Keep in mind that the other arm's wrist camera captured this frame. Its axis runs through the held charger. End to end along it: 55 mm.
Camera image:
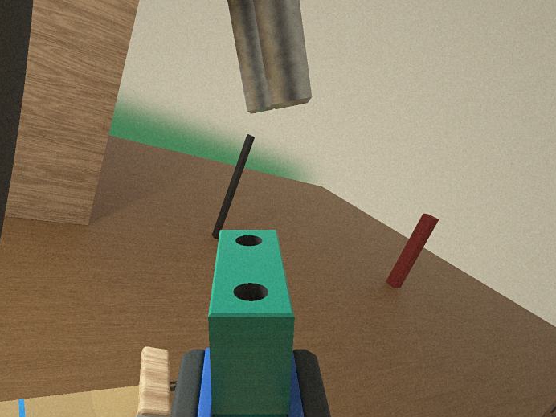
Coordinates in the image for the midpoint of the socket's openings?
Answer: [249, 262]
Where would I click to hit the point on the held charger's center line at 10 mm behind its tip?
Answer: [260, 22]
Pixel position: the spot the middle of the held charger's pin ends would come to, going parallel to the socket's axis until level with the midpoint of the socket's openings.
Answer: [268, 288]
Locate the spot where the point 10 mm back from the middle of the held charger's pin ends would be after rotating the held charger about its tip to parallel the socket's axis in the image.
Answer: [276, 19]
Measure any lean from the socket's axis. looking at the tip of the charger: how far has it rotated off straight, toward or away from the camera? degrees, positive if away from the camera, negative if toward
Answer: -6°
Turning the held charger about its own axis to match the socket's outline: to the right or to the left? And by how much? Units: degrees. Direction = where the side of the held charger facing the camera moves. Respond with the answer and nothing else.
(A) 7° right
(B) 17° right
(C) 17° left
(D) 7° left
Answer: D
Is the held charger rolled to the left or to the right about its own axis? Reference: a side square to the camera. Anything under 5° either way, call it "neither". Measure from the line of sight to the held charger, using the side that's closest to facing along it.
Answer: Right
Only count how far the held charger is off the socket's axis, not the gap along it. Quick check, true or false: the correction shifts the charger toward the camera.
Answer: False
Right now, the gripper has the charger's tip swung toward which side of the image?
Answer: Right
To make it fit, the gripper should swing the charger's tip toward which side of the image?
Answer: Left
